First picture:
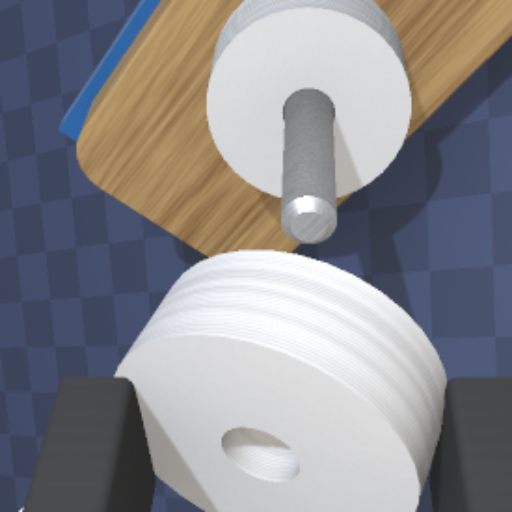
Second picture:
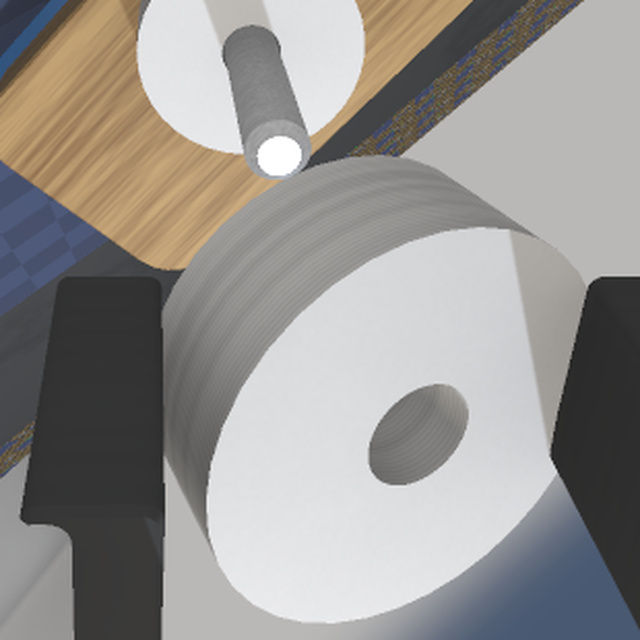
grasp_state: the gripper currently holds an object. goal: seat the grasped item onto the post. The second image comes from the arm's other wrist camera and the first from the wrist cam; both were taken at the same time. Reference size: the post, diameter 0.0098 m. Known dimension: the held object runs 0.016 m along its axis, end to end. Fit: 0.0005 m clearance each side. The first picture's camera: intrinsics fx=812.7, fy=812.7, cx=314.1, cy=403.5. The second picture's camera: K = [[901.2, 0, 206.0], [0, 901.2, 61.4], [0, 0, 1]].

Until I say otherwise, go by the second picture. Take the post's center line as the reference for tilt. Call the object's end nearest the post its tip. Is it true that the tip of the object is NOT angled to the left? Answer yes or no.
no

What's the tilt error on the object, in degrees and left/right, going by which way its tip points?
20° left

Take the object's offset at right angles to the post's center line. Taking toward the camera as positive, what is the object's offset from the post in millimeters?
-2.0 mm

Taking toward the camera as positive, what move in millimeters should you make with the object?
2.0 mm

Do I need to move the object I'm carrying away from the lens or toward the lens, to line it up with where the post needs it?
I need to move it toward the lens.
